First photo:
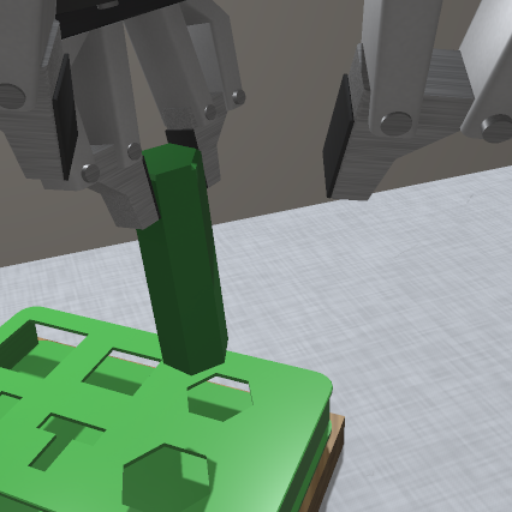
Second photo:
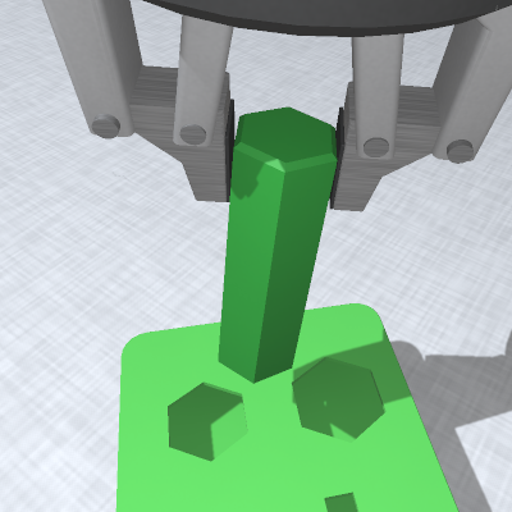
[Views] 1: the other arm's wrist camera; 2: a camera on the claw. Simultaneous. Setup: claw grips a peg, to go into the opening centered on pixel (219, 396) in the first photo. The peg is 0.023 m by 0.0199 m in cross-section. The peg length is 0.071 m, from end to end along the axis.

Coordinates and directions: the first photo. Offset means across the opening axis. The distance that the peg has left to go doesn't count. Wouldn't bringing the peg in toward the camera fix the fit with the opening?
No
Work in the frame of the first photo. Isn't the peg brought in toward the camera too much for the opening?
Yes
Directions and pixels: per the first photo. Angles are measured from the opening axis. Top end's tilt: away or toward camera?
toward
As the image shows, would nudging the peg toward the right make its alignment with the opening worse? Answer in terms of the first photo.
No
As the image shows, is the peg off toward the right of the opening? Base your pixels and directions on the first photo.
No
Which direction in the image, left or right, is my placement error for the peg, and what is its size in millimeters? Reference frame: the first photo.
Left, 6.7 mm
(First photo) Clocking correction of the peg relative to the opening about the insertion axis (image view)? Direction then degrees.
CCW 13 deg
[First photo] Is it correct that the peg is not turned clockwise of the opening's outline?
No
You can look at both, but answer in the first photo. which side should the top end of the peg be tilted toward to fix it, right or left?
right
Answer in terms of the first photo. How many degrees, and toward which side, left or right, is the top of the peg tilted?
4 degrees, left
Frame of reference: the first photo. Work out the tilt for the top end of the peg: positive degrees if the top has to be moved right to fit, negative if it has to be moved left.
+4°
